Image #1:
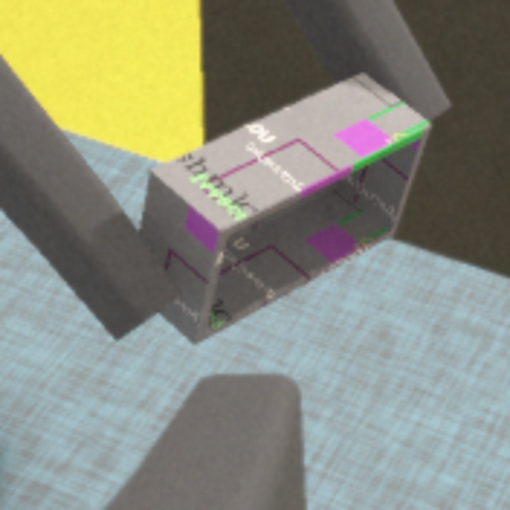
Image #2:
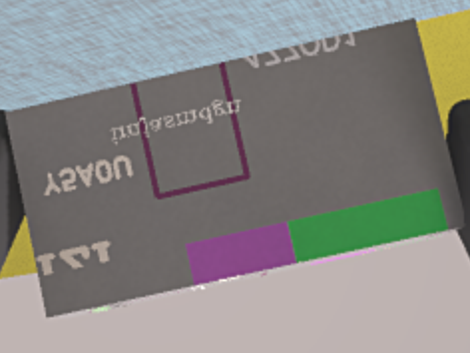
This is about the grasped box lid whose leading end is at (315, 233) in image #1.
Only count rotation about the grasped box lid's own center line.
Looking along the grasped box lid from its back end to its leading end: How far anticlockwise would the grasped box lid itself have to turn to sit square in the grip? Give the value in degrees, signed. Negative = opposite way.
-12
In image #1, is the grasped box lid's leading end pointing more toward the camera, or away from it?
toward
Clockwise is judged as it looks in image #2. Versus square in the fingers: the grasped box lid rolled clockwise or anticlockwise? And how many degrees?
12° anticlockwise
